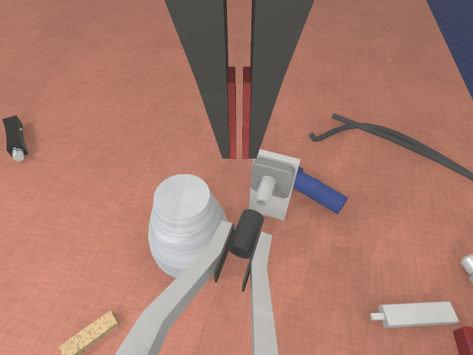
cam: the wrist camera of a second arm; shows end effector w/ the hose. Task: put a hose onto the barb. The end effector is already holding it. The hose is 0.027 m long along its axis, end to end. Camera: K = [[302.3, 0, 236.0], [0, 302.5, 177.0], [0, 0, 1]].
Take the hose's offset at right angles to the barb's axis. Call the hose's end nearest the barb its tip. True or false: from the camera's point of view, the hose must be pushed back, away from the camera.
True
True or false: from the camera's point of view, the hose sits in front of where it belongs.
True
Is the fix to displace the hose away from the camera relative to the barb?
Yes
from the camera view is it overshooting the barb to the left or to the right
to the left
